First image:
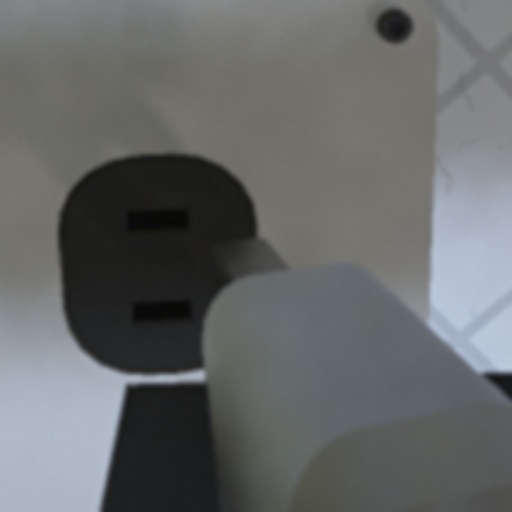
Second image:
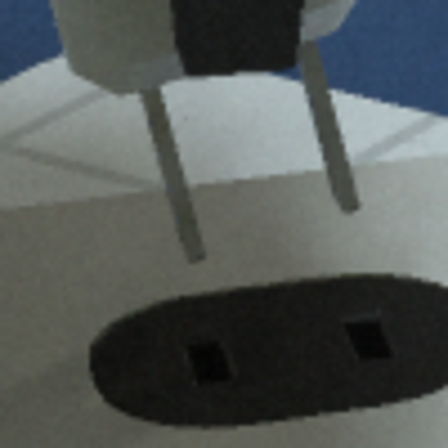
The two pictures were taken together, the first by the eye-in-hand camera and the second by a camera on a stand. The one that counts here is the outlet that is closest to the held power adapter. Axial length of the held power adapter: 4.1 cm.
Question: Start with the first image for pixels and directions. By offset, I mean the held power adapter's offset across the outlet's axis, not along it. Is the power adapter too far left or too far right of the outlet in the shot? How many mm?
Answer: Right, 9 mm

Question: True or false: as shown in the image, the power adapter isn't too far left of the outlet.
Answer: True

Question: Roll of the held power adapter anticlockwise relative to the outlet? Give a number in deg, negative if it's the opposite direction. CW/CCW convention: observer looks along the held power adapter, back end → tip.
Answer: -2

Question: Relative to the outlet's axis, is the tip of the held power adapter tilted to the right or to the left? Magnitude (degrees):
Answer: 12° left

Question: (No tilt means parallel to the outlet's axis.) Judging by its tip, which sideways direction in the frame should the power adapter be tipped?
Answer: Right

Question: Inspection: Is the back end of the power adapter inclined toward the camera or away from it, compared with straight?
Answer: The back end is inclined 11° toward the camera.

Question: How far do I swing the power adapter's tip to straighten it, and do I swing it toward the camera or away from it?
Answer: 11°, toward the camera
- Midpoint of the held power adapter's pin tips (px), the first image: (239, 301)
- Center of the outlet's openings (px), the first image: (159, 268)
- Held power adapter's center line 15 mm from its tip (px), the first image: (288, 381)
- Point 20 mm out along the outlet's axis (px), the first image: (159, 407)
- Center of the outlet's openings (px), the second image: (289, 347)
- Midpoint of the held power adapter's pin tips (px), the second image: (271, 229)
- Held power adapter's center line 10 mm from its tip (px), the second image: (240, 113)
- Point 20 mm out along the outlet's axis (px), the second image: (283, 113)
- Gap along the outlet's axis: 6 mm
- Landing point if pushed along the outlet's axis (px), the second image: (273, 299)
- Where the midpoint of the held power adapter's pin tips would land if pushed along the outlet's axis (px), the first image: (234, 266)
